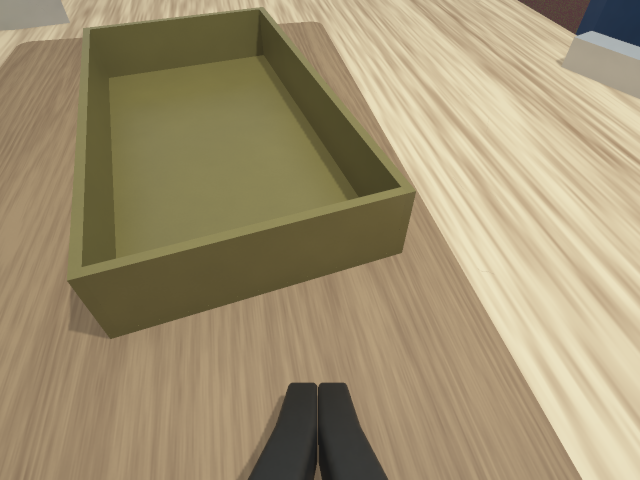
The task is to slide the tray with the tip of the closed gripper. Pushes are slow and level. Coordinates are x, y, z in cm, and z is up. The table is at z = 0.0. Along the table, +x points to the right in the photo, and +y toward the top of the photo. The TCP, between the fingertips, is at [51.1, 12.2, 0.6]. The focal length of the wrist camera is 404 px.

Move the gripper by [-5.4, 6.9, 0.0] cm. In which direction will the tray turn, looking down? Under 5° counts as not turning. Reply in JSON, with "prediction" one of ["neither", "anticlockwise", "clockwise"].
{"prediction": "clockwise"}
